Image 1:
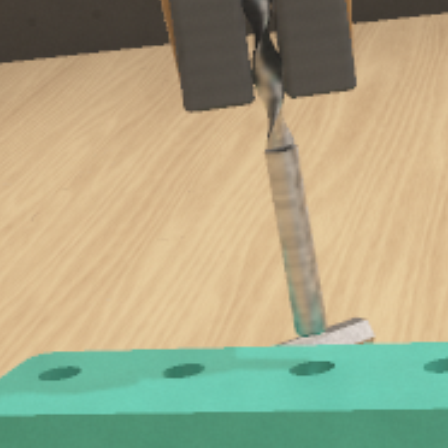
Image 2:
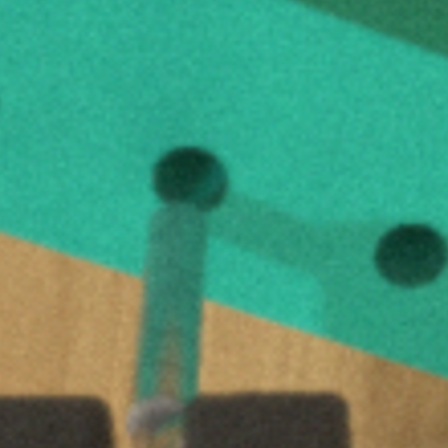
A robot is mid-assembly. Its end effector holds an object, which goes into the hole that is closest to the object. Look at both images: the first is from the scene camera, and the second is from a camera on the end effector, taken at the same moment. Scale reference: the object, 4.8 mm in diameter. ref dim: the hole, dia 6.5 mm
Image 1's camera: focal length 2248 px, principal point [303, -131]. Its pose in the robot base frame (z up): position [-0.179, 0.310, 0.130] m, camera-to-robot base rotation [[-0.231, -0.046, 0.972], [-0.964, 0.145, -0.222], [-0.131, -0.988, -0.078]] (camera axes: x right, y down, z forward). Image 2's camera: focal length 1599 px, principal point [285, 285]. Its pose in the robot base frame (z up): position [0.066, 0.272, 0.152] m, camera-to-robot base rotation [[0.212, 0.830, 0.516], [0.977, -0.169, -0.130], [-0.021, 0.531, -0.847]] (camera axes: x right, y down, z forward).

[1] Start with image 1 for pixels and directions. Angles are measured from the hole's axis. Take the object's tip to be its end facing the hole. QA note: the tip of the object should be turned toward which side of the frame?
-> Left
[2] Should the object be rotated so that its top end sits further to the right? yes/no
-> yes
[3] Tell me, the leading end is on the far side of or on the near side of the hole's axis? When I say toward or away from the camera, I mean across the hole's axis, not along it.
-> far side
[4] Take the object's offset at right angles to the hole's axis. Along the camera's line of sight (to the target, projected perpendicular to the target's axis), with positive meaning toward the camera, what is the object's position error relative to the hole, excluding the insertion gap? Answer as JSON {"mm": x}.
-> {"mm": -1.5}
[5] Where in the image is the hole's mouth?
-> [311, 368]
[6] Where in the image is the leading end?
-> [312, 332]
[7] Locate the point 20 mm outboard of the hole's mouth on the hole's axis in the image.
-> [293, 229]
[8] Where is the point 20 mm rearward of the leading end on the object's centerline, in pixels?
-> [288, 195]
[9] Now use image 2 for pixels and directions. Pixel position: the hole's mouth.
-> [190, 180]
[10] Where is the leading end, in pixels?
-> [178, 224]
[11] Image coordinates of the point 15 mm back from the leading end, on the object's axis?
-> [169, 327]
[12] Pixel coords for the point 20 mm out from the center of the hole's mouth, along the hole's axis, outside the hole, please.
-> [170, 313]
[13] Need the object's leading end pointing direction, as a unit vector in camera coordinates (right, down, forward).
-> [-0.01, -0.53, 0.85]
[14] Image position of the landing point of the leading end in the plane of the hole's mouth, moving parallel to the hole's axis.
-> [183, 196]
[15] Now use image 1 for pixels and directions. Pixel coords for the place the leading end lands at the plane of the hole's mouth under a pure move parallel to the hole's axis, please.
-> [316, 364]
